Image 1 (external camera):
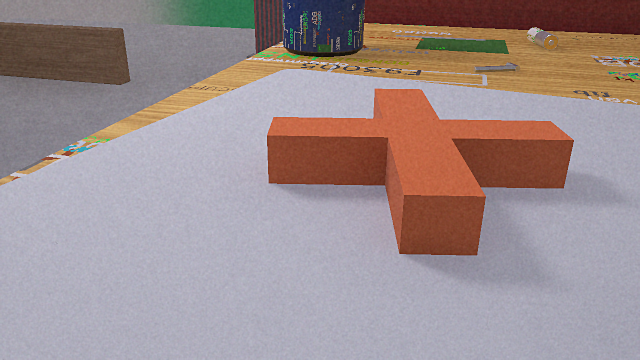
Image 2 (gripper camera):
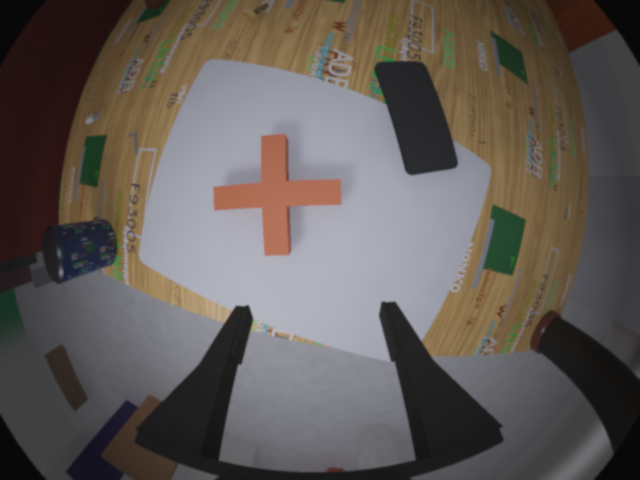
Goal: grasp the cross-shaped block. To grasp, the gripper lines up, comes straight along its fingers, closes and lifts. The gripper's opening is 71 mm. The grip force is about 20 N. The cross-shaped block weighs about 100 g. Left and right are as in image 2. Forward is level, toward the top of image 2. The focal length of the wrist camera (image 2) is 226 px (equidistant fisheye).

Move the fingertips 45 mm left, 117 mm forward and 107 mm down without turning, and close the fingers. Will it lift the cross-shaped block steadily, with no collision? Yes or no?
Yes

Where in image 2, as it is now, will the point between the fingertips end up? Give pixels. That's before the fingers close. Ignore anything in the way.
(272, 146)

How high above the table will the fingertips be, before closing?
18 mm
